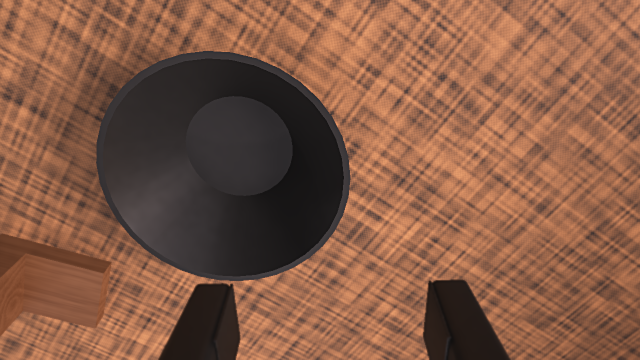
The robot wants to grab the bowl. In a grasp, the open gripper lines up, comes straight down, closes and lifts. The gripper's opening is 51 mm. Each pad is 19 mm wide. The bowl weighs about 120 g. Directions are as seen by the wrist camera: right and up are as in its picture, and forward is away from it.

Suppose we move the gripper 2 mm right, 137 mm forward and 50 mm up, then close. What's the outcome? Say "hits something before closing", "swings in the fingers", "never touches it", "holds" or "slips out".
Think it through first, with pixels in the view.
Open fingertips: (284, 155) and (371, 153)
Their height above the table: 24 mm
Way in: clear.
The fingers overlap it by 26 mm from their tips.
Width at the pads: 20 mm
Once gripped, the pads press on it about 20° from head-on.
Weight: about 120 g
Center of mass: (234, 159), 58 mm horizontally from the middle of where it's gripped
That's more twist than the pads can resist.
Answer: swings in the fingers
